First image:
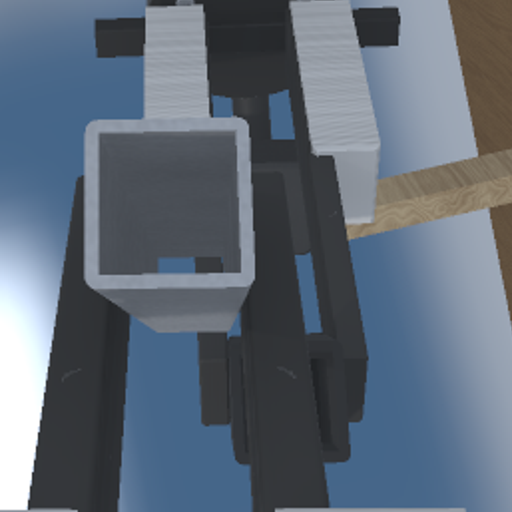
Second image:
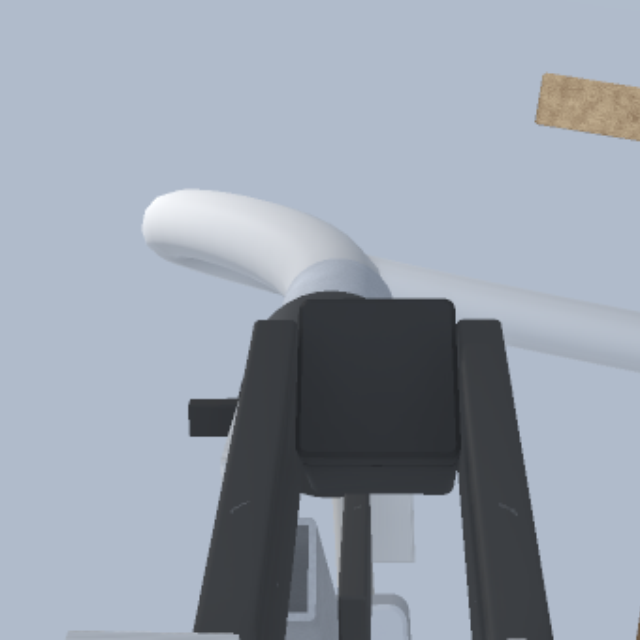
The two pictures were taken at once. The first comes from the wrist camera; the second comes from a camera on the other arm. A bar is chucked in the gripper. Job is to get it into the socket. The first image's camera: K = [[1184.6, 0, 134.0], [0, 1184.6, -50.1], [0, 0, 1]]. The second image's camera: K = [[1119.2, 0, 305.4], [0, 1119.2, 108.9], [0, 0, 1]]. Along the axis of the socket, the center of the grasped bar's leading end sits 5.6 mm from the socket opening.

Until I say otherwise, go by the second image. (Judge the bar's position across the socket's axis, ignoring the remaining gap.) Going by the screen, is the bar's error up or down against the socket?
The error is down on the screen.
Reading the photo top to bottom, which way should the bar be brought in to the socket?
Toward the top
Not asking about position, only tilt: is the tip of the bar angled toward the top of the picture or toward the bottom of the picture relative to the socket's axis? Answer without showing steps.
Up
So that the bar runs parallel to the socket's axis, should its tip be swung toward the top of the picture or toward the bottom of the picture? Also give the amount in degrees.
4.6 degrees down
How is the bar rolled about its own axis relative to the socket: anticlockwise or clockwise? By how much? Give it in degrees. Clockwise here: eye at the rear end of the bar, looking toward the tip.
0.9 degrees clockwise
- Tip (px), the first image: [191, 291]
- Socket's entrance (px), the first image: [289, 402]
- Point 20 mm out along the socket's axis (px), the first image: [297, 414]
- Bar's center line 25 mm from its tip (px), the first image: [189, 282]
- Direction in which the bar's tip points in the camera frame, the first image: [0.06, 0.33, 0.94]
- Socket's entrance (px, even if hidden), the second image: [381, 421]
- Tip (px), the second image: [267, 568]
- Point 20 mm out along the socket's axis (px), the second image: [383, 448]
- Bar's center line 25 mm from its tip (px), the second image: [282, 598]
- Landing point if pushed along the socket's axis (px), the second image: [263, 563]
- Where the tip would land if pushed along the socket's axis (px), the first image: [191, 290]
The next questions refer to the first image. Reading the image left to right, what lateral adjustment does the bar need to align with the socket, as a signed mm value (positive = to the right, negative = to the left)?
+18.5 mm
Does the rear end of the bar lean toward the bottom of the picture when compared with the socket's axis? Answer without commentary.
No
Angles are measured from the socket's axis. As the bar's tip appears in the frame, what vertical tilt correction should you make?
Tip tilted up
